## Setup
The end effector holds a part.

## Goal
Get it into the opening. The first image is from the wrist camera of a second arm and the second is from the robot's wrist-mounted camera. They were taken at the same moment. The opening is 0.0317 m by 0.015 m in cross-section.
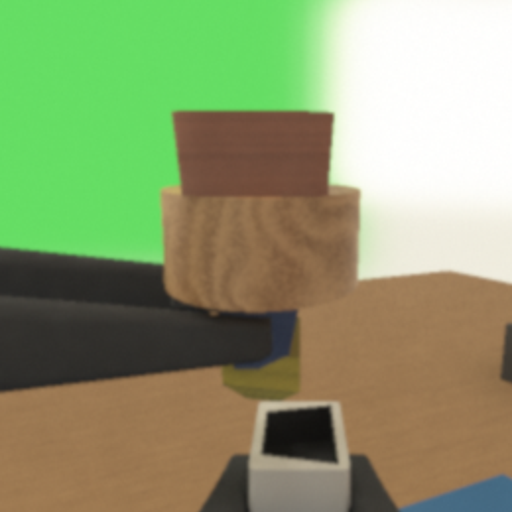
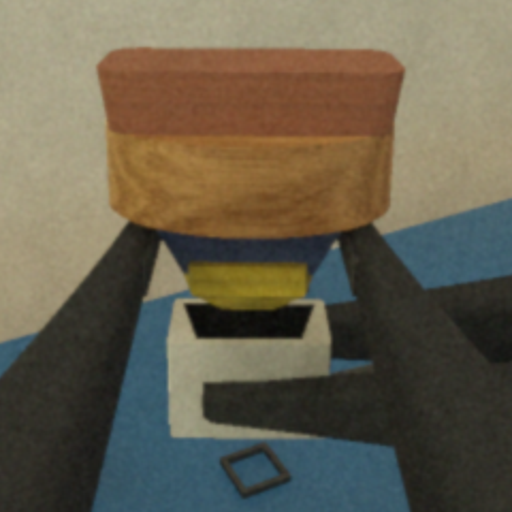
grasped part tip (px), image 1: [264, 389]
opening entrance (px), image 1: [299, 431]
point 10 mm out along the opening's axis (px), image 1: [299, 386]
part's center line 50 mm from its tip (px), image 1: [262, 137]
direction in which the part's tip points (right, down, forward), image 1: [-0.01, 0.96, 0.28]
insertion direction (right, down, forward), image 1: [0.00, 0.96, 0.27]
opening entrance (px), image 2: [248, 320]
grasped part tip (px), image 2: [247, 300]
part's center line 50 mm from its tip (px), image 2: [250, 74]
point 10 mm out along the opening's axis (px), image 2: [249, 280]
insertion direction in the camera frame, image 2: [0.00, 0.97, 0.26]
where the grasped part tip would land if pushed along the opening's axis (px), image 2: [247, 338]
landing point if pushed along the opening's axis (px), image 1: [265, 430]
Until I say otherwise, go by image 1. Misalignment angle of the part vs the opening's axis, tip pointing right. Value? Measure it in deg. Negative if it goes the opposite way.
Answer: 0
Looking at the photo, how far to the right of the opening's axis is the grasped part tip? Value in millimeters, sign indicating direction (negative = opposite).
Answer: -7
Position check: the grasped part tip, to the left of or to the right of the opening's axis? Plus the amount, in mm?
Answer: left, 7 mm
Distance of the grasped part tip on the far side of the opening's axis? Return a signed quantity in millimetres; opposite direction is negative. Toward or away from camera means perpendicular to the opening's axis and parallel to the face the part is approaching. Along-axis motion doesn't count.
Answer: 0
